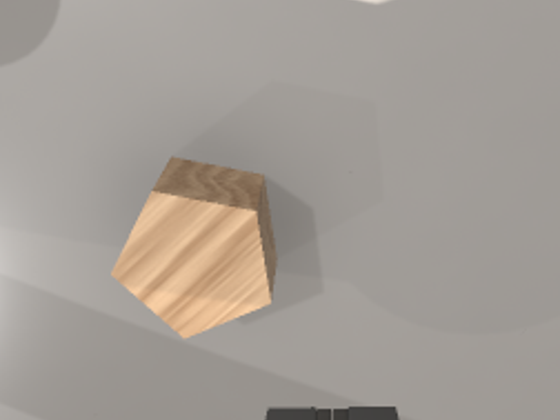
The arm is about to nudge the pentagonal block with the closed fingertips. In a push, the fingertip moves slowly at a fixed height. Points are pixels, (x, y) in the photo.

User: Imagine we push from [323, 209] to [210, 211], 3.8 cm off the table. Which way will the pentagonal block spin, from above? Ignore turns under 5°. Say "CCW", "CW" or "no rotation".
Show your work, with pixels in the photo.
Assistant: In the photo, it goes mostly left.
The center of mass is at [202, 244]. Projected to the push's height, it's at [197, 259].
The push's line passes above the center of mass.
Pushing left, above the center of mass, turns it counterclockwise.
Answer: CCW
